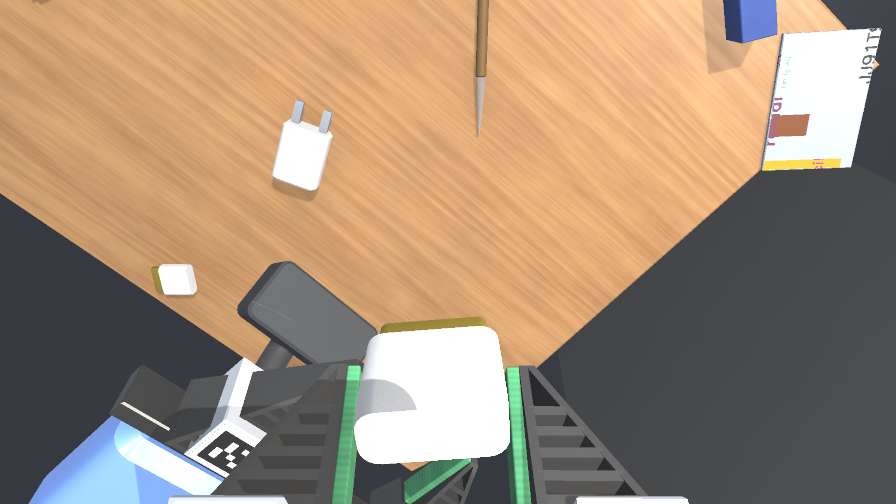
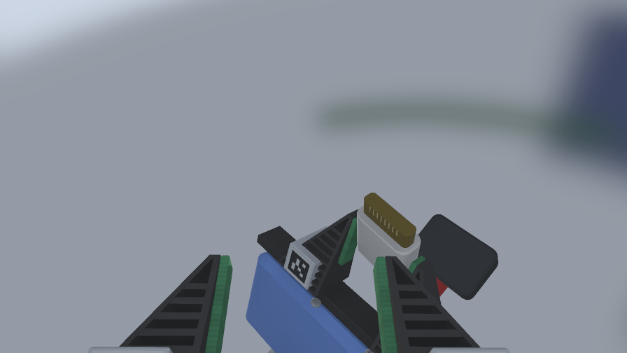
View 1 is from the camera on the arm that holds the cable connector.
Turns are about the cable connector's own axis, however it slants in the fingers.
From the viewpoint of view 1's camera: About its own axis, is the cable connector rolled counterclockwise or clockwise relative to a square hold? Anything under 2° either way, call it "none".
Counterclockwise

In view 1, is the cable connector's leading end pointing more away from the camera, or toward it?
Away
